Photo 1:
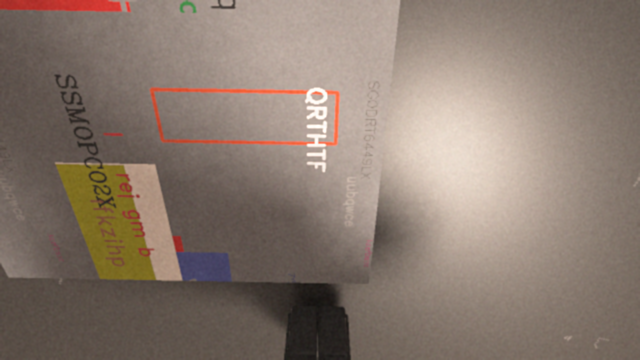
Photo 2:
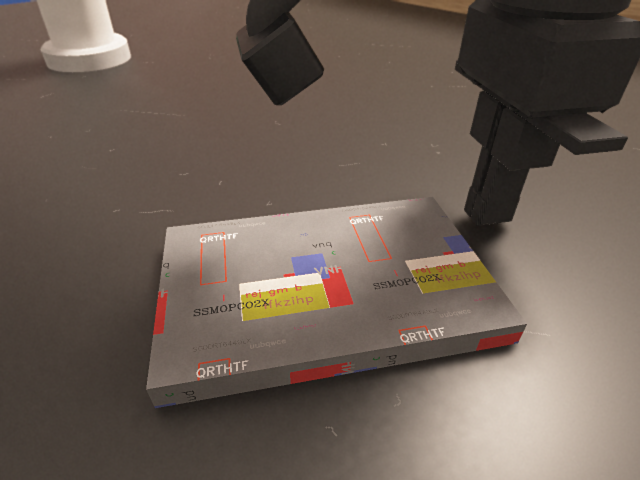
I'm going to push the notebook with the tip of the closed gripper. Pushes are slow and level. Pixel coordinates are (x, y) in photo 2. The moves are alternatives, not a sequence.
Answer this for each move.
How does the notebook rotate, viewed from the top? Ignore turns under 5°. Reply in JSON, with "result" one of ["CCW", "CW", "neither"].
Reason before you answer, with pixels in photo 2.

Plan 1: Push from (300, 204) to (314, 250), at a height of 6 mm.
Center of mass: (324, 279)
Looking along the push, its line passes 1 mm right of the center of mass.
That leaves almost no lever to turn it.
Answer: {"result": "neither"}

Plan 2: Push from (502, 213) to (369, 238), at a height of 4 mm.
Center of mass: (324, 279)
Looking along the push, its line passes 25 mm right of the center of mass.
Pushing on the right turns it counterclockwise.
Answer: {"result": "CCW"}

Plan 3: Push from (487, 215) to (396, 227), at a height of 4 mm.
Center of mass: (324, 279)
Looking along the push, its line passes 35 mm right of the center of mass.
Pushing on the right turns it counterclockwise.
Answer: {"result": "CCW"}

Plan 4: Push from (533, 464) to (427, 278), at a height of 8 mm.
Center of mass: (324, 279)
Looking along the push, its line passes 48 mm right of the center of mass.
Pushing on the right turns it counterclockwise.
Answer: {"result": "CCW"}

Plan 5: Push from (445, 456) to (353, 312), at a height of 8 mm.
Center of mass: (324, 279)
Looking along the push, its line passes 3 mm right of the center of mass.
That leaves almost no lever to turn it.
Answer: {"result": "neither"}
